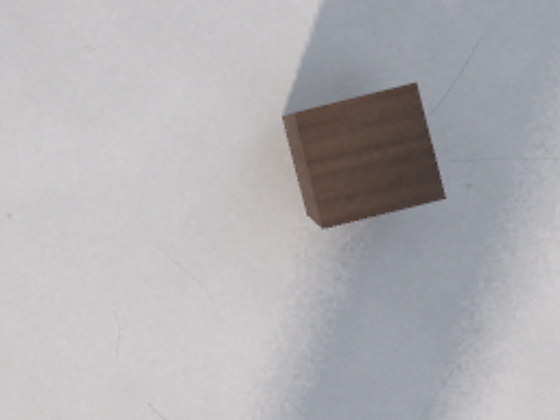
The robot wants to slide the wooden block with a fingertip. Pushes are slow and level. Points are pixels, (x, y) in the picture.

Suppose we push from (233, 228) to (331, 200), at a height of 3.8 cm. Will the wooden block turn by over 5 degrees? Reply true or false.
true
